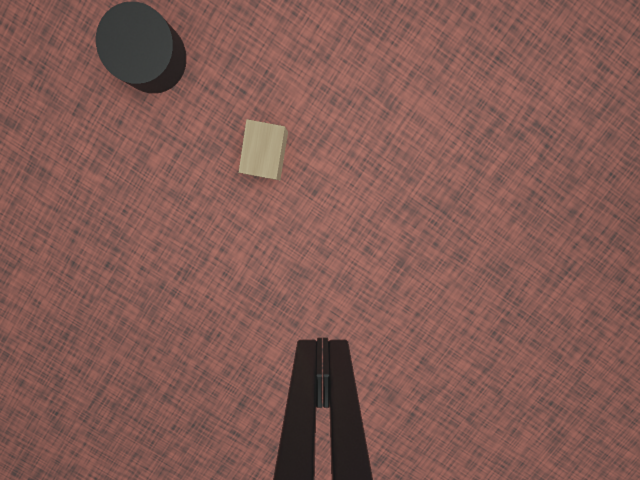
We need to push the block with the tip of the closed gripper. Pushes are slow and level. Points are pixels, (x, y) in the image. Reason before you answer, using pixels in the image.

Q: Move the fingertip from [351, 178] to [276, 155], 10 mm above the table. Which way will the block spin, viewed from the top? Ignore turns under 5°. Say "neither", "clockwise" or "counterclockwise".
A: Center of mass: [264, 151]
The line of the push goes through the center of mass.
That leaves almost no lever to turn it.
Answer: neither
